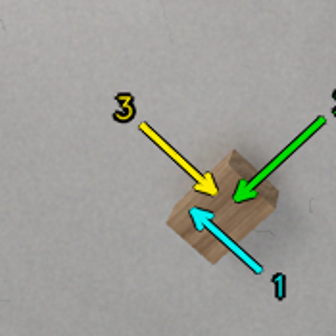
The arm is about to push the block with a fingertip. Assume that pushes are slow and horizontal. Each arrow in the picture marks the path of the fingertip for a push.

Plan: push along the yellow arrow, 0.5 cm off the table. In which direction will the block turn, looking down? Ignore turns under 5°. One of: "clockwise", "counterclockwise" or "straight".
straight
